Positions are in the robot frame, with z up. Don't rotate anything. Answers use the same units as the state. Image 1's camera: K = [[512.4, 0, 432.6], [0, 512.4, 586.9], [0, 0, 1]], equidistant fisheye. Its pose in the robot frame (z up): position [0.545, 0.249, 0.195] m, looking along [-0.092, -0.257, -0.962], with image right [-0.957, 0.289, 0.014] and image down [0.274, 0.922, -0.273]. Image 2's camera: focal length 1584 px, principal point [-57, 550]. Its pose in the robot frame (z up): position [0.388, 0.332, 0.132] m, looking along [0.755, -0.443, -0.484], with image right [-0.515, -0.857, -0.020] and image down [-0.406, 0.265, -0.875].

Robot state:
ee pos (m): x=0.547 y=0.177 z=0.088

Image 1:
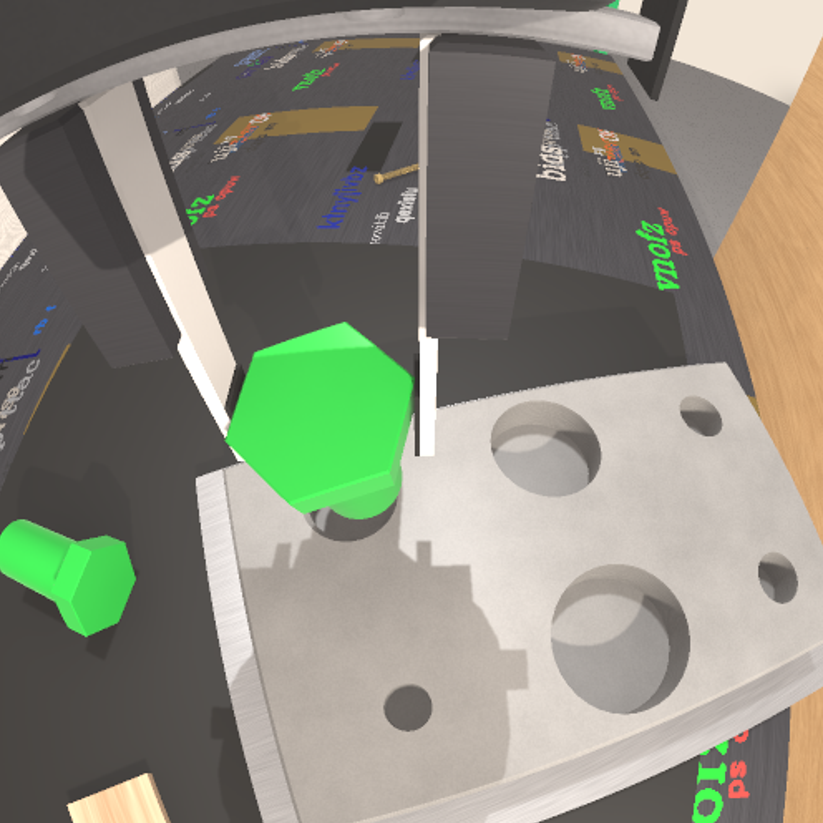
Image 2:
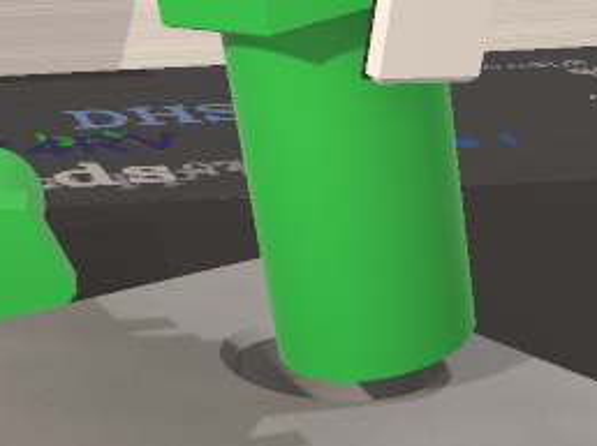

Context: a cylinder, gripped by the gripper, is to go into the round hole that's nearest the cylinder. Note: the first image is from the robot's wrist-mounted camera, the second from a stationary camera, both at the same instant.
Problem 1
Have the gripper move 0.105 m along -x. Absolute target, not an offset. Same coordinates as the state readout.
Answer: x=0.442 y=0.177 z=0.088
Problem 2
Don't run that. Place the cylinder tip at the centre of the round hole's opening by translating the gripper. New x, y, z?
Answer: x=0.552 y=0.180 z=0.083
